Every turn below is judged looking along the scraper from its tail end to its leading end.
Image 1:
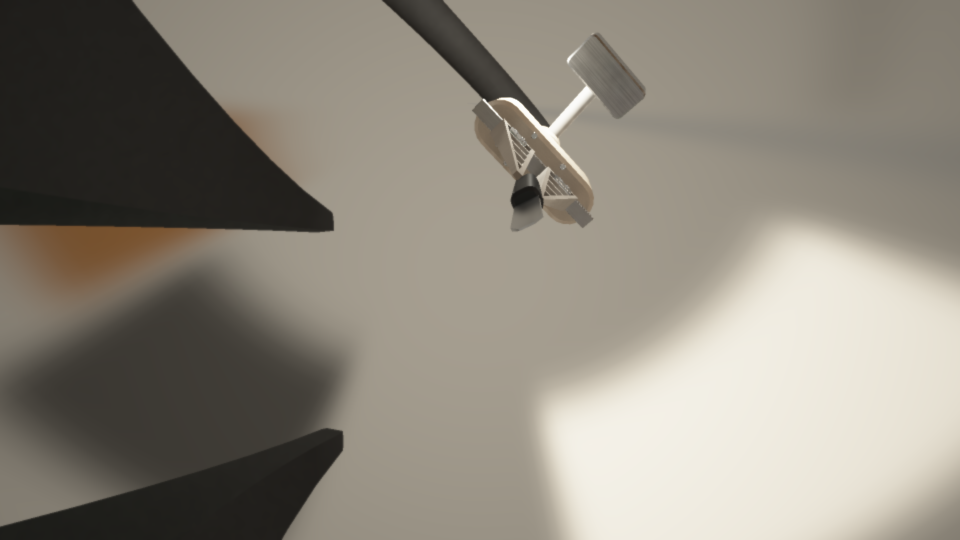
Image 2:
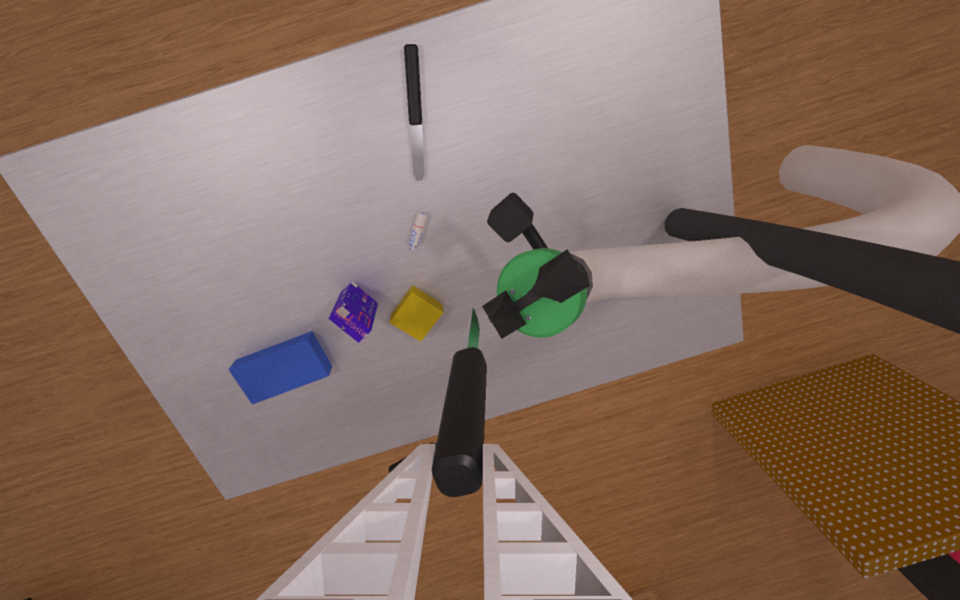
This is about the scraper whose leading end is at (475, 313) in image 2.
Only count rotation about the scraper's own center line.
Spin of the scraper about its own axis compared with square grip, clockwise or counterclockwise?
Counterclockwise

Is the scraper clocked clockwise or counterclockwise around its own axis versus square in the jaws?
Counterclockwise
